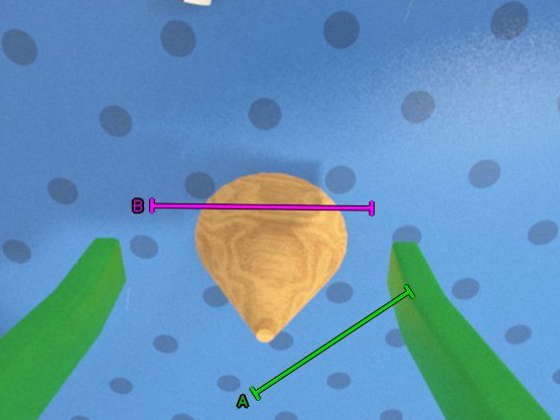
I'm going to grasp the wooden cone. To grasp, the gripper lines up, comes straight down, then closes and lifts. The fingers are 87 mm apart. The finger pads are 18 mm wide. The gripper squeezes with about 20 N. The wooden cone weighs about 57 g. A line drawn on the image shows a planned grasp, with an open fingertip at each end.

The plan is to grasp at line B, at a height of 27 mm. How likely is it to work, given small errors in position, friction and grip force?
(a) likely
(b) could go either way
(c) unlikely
c
